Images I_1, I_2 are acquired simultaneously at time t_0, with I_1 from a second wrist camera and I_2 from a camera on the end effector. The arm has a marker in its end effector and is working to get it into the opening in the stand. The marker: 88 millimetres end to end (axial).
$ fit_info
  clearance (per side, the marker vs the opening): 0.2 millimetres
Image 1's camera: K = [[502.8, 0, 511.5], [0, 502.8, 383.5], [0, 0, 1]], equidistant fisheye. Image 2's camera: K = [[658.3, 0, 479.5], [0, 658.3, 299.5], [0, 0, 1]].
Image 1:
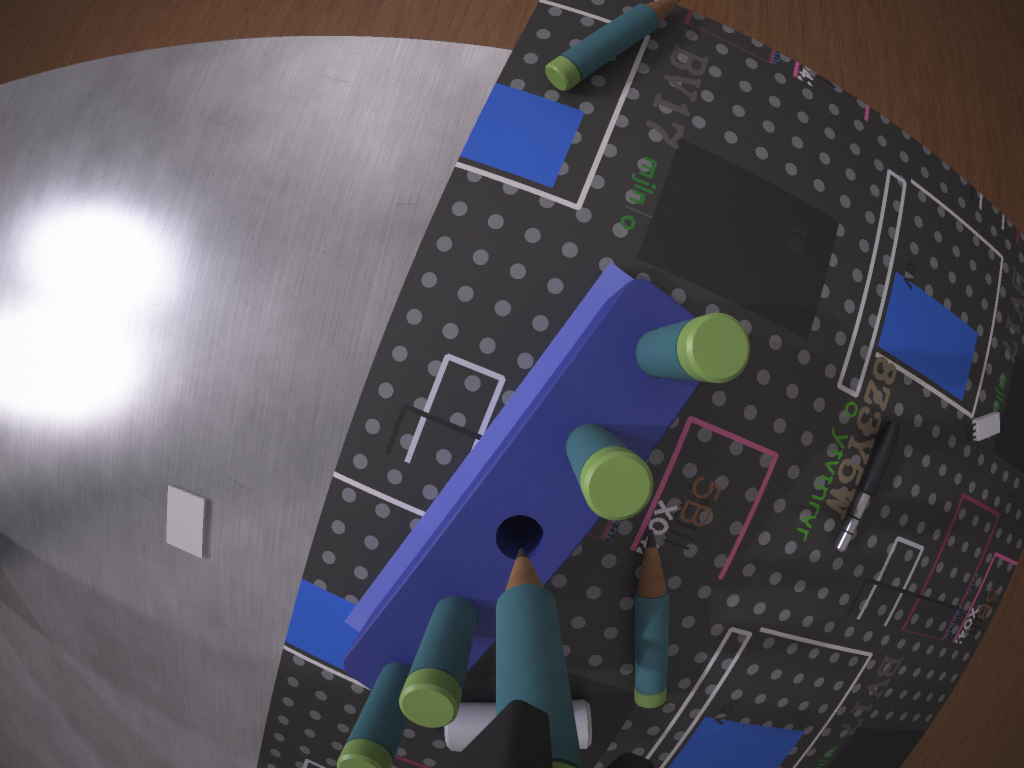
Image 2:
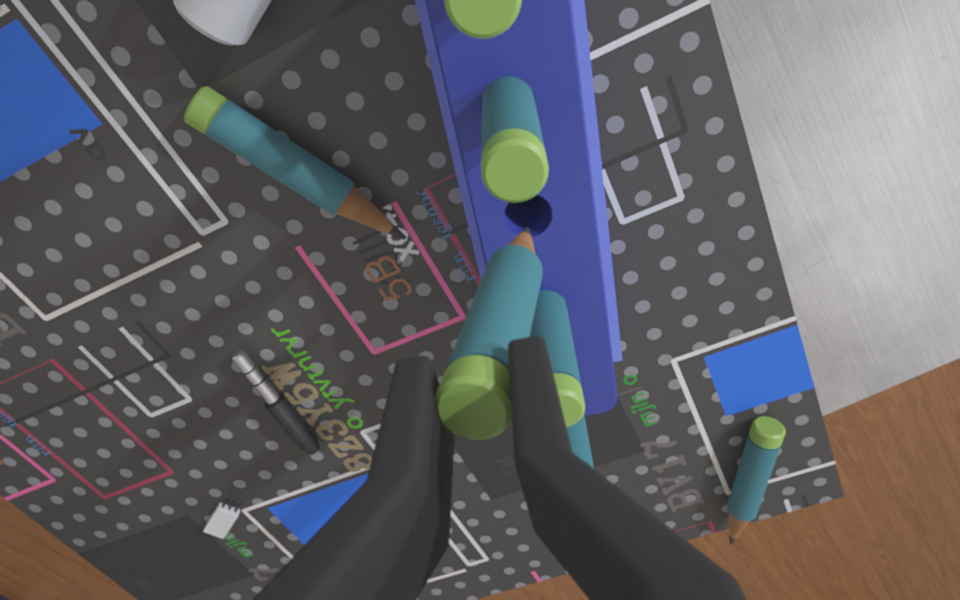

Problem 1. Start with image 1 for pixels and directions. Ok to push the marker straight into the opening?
Not yet. Swing the marker's back end 4 deg left and 10 deg closer to the camera, pivoting on its leading end. Move the marker 1 mm left and 1 mm closer to the camera. Then push it straight in.
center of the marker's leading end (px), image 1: [521, 550]
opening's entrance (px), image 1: [520, 537]
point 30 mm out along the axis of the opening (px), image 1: [517, 576]
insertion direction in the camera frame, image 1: [0.03, -0.04, 1.00]
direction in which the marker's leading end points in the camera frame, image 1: [-0.02, -0.21, 0.98]
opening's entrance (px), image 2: [528, 215]
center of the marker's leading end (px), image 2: [526, 229]
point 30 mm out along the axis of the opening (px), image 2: [534, 264]
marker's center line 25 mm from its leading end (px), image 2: [516, 265]
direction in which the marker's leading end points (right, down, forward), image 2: [0.18, -0.47, 0.86]
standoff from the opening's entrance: 9 mm
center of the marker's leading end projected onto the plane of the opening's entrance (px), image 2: [525, 215]
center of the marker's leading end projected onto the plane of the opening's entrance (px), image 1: [522, 539]
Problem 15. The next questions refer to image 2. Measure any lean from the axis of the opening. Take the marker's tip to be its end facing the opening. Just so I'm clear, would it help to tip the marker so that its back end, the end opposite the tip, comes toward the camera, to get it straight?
No
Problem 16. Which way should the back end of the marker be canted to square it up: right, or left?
It should be canted right.
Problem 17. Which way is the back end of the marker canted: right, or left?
It's canted left.
